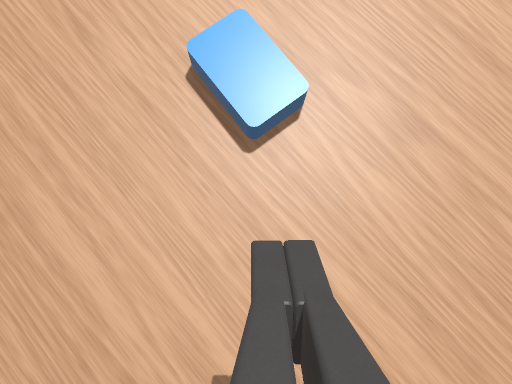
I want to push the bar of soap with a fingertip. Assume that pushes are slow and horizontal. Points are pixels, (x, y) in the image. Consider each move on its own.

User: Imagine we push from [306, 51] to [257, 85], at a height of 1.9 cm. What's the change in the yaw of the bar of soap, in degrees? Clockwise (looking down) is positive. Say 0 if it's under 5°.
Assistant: 40

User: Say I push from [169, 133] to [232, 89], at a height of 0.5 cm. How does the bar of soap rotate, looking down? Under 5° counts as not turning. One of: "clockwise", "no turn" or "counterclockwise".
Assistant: no turn

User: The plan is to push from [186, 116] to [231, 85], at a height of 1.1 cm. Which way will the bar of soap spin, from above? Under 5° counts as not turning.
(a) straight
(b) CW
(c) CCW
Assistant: a
